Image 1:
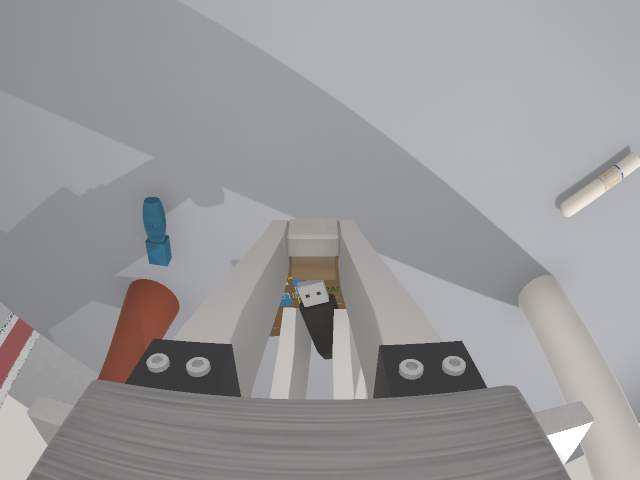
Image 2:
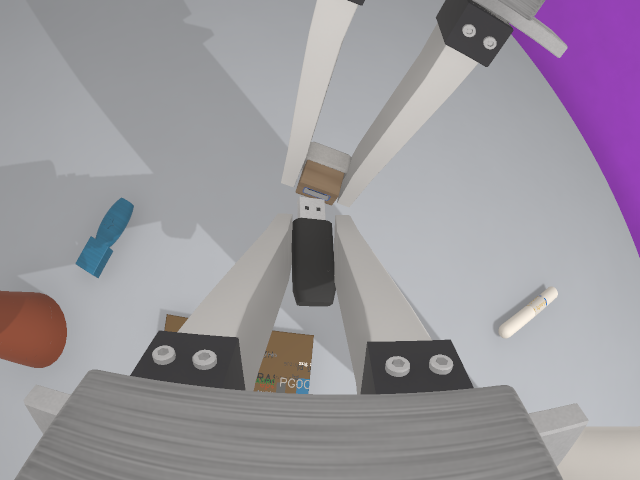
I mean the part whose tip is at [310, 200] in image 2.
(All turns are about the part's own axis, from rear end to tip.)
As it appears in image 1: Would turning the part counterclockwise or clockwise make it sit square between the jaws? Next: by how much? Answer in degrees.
Clockwise, 18 degrees
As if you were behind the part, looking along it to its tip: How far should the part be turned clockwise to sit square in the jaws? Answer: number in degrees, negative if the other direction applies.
-18
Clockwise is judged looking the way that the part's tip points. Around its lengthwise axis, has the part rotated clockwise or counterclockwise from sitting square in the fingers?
Clockwise
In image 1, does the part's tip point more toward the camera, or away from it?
Toward
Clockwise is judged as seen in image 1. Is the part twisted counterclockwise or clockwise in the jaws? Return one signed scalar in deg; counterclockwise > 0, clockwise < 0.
18
